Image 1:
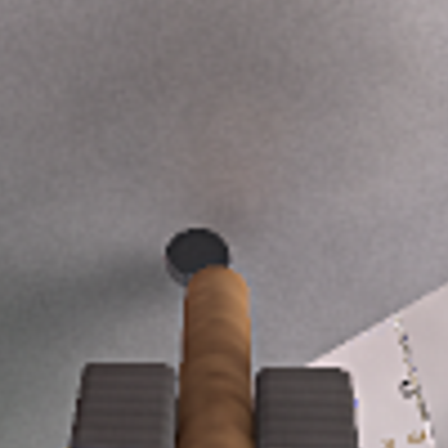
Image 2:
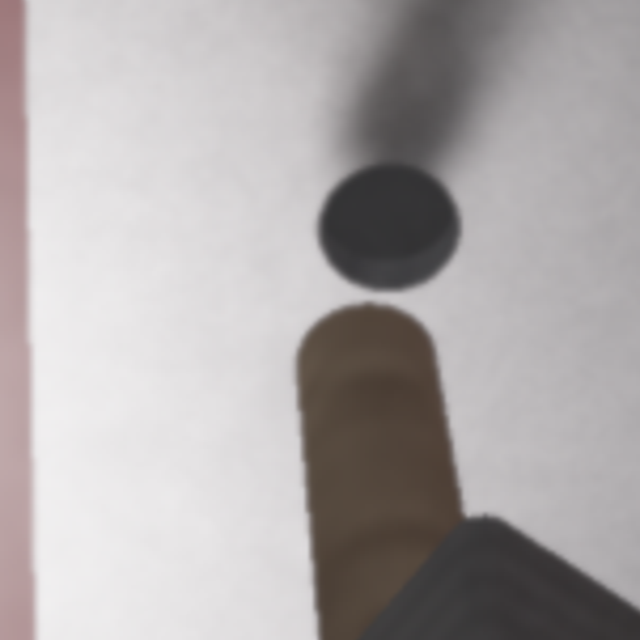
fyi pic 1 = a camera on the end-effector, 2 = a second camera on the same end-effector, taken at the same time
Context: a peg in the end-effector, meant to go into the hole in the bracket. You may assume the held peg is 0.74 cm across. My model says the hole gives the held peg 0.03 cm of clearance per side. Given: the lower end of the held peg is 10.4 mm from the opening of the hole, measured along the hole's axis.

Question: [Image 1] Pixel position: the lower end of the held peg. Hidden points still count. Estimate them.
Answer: [216, 295]
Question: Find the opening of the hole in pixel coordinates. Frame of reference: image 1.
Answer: [197, 259]
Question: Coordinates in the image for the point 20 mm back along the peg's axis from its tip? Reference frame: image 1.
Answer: [215, 362]
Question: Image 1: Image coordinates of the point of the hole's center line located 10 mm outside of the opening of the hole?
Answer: [195, 292]
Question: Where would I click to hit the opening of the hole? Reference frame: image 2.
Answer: [388, 228]
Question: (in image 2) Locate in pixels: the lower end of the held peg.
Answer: [365, 358]
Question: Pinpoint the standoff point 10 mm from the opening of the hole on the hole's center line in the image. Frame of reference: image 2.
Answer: [394, 320]
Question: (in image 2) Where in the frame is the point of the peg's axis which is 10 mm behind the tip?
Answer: [380, 473]
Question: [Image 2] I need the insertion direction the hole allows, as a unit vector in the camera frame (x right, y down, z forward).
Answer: [-0.03, -0.34, 0.94]
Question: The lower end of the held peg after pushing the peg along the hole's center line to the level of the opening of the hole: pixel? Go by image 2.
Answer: [361, 261]
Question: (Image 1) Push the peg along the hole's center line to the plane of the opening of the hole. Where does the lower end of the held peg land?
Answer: [218, 259]
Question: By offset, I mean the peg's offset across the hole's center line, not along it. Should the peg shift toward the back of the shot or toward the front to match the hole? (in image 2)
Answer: Toward the front
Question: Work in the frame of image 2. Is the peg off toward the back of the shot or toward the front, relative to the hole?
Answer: Toward the back
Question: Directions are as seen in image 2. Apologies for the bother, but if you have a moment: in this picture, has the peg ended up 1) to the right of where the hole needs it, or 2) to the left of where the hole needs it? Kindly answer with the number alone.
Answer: 2
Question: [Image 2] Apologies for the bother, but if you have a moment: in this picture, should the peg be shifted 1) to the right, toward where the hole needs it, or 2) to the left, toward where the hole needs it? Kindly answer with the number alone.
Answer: 1
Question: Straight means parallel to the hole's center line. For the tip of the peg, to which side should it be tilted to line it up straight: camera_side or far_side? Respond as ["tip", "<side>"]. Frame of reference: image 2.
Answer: ["tip", "far_side"]
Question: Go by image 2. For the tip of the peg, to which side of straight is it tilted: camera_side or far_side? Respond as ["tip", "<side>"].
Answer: ["tip", "camera_side"]
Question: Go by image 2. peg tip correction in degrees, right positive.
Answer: 3
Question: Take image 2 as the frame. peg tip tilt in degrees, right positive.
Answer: -3
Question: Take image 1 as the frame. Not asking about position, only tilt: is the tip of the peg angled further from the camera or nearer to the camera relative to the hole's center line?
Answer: Further
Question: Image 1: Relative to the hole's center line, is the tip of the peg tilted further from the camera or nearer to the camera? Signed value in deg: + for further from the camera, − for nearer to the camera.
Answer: 4
